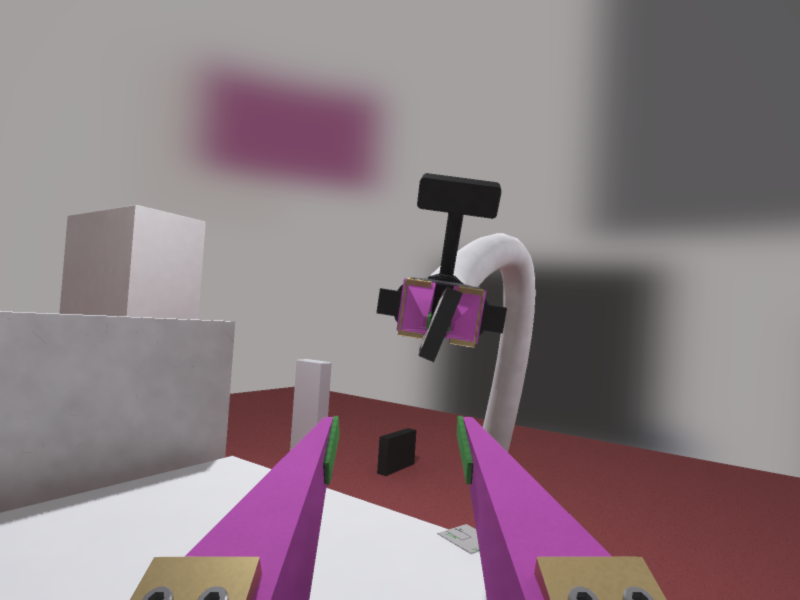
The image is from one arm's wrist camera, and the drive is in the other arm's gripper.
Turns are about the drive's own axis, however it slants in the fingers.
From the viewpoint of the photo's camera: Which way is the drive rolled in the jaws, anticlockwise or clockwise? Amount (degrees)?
14° clockwise
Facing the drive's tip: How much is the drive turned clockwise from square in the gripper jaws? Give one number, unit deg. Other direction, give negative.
14
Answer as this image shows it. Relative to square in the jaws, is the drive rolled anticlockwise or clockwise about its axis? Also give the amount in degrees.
14° clockwise
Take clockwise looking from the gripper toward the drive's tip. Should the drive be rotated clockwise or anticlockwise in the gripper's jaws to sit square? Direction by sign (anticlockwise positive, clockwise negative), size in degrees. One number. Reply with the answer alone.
-14
